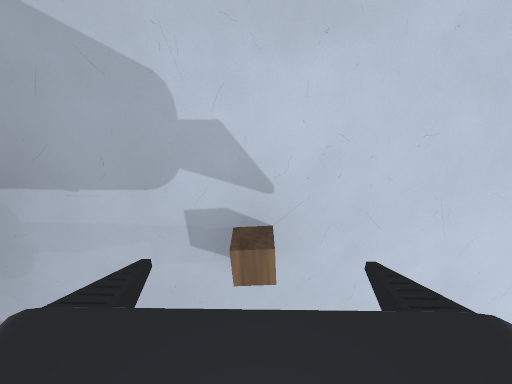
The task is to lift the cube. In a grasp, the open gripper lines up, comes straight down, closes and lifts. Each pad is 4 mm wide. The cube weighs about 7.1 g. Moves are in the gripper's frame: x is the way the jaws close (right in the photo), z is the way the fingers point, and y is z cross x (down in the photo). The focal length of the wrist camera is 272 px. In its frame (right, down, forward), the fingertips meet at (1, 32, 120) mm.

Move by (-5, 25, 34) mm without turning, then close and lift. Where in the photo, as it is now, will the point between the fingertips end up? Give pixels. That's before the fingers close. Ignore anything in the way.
(250, 261)

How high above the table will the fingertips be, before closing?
4 mm

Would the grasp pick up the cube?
Yes.
